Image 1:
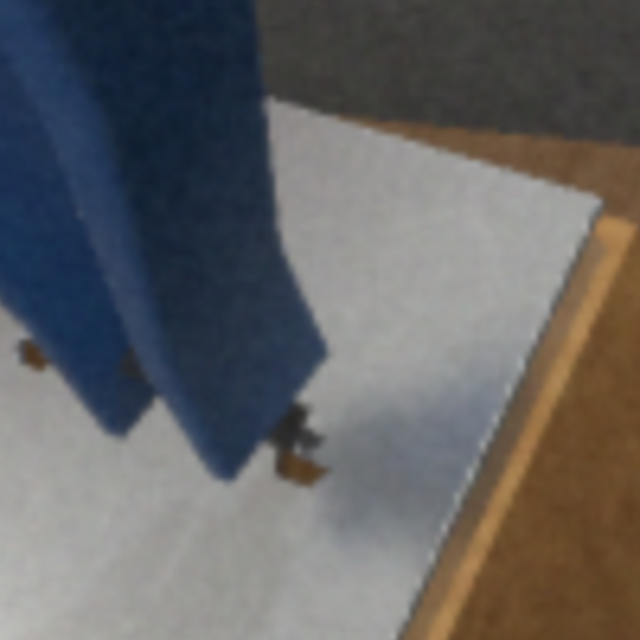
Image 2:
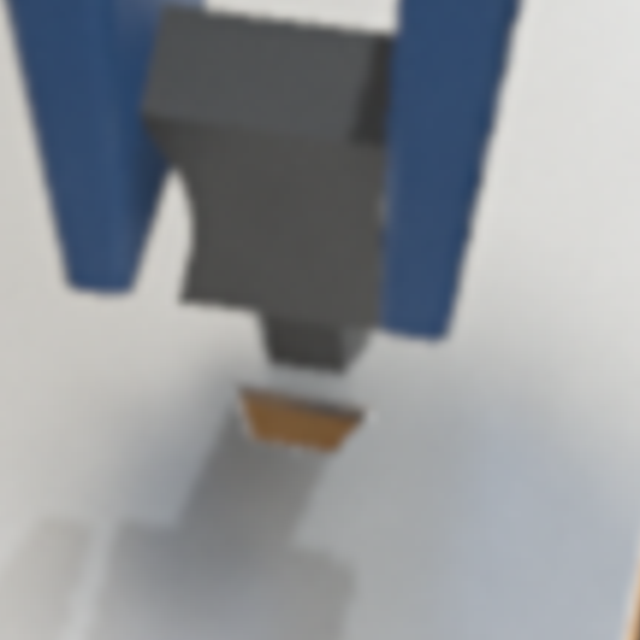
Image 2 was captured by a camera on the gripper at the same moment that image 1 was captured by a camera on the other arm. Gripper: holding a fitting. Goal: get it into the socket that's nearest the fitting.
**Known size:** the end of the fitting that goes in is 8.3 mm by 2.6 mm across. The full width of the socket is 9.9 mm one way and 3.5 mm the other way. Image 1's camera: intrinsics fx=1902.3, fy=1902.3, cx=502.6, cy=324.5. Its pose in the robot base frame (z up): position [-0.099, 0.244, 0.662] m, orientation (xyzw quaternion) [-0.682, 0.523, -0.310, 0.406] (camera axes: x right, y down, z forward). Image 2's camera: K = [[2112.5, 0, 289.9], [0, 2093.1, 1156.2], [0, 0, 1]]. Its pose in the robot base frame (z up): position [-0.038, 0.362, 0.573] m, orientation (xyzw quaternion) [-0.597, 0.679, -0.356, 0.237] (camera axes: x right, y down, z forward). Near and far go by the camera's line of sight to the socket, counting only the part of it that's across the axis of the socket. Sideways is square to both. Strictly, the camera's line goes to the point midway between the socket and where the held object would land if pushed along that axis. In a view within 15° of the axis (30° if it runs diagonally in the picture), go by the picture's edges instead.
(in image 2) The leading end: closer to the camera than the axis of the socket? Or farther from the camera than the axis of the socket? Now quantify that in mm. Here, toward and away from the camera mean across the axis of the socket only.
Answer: Farther, 3.6 mm
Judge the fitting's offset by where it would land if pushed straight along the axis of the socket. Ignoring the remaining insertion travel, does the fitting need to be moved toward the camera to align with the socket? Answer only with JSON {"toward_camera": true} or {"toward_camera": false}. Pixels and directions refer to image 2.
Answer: {"toward_camera": true}
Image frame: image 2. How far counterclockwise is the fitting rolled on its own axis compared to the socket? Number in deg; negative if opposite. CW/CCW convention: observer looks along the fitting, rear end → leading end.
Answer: 2
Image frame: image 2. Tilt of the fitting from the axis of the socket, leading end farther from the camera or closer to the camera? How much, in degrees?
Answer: 0°
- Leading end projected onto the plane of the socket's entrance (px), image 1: (310, 444)
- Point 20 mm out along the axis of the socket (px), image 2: (278, 274)
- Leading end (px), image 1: (300, 439)
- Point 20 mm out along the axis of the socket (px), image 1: (218, 425)
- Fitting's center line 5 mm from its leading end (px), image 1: (282, 428)
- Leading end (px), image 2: (310, 354)
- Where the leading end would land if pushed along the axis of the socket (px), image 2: (312, 371)
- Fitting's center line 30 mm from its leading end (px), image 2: (280, 94)
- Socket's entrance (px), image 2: (298, 421)
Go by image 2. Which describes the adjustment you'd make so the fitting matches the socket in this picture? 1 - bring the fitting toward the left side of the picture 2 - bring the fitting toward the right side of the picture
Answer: 1
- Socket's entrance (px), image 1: (296, 469)
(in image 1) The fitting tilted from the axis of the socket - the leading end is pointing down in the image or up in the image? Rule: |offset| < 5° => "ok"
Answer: ok
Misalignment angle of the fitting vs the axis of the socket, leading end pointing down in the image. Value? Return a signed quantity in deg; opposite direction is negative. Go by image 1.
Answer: 0
